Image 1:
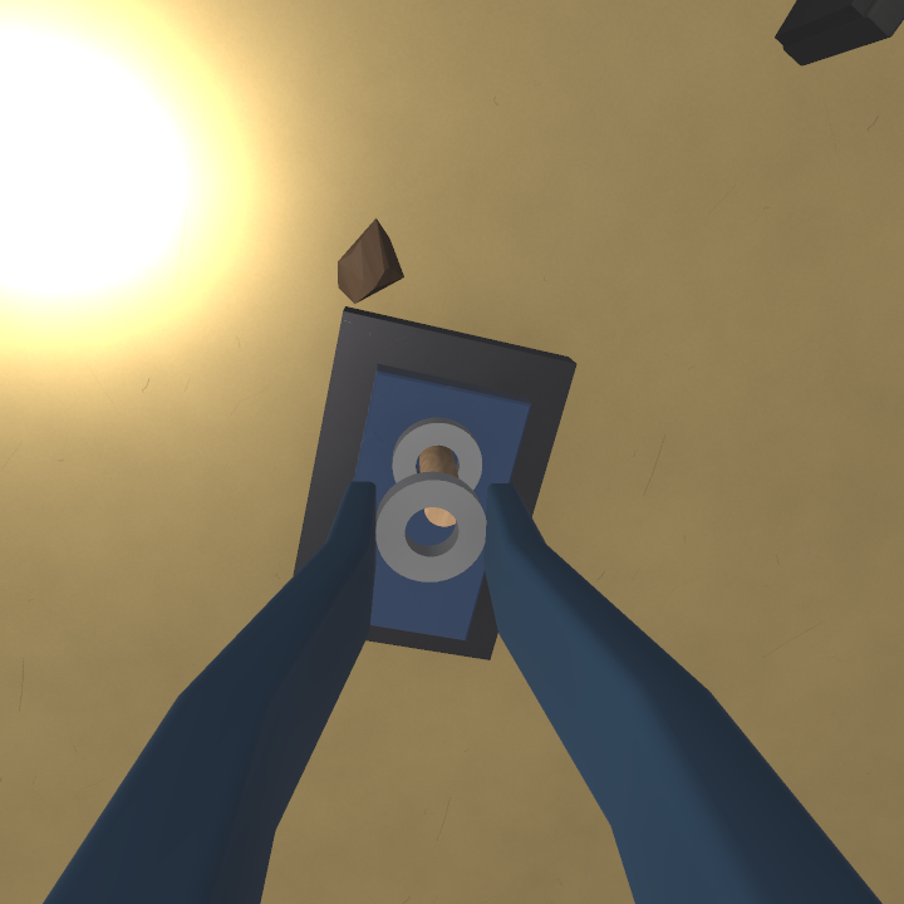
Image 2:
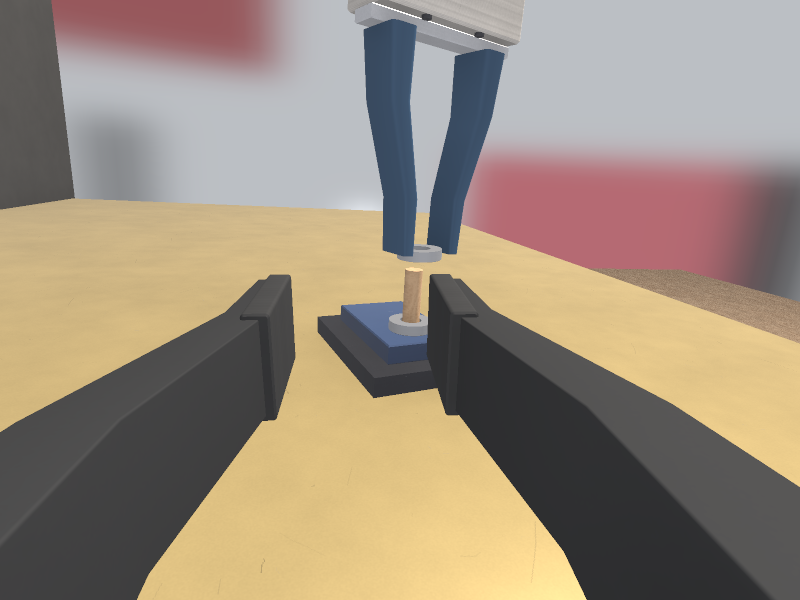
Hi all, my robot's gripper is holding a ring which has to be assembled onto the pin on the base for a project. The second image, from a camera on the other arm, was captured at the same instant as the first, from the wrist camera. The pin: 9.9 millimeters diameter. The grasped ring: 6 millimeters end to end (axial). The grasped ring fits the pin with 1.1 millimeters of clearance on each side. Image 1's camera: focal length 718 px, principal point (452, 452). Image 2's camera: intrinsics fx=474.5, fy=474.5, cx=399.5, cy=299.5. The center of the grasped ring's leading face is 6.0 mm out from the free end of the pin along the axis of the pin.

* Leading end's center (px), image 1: (429, 521)
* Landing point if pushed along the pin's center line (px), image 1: (428, 511)

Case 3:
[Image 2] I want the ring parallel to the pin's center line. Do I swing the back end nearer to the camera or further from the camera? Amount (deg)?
Further, 1°
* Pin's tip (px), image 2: (414, 269)

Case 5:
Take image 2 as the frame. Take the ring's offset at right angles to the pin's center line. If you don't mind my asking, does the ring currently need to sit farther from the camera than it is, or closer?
closer

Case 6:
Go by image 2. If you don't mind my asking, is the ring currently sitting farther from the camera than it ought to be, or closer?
farther
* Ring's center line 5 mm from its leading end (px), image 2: (419, 249)
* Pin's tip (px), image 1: (444, 507)
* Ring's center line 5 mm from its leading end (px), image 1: (431, 531)
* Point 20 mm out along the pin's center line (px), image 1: (451, 544)
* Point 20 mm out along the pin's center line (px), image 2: (416, 233)

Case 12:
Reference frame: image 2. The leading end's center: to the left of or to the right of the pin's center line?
Right

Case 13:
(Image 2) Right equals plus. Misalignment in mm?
2.4 mm
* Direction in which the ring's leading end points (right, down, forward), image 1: [-0.11, -0.32, 0.94]
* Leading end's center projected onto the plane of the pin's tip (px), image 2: (418, 268)

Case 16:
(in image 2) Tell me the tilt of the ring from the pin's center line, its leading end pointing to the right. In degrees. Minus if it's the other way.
2

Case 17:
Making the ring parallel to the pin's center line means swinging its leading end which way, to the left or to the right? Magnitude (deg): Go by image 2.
Left, 2°
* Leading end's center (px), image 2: (419, 258)

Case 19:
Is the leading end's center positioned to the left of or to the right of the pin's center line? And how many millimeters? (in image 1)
Left, 4.0 mm
